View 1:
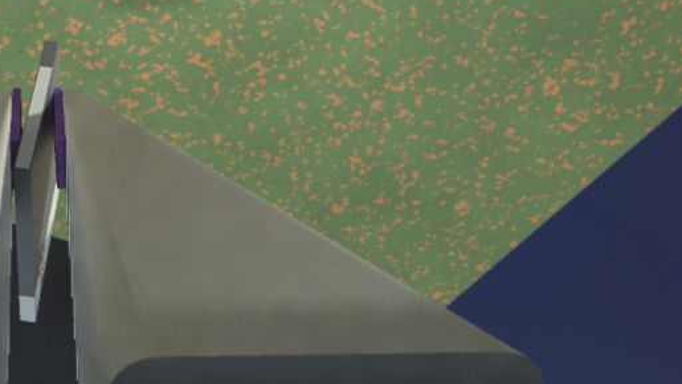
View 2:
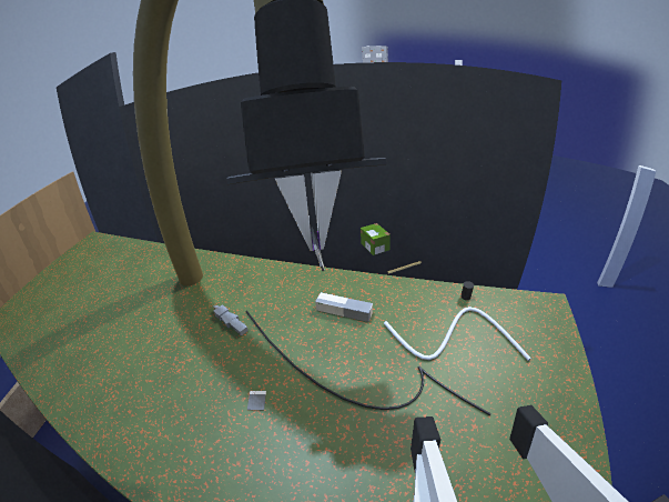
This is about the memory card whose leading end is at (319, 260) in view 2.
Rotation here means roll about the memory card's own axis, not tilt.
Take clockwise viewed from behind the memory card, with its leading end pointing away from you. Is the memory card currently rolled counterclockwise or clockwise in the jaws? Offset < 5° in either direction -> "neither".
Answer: clockwise
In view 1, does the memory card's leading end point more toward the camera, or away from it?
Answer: away
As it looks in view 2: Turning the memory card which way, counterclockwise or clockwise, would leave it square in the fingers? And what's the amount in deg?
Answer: 10° clockwise
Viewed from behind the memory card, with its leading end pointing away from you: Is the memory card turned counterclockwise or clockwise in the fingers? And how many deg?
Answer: 10° clockwise
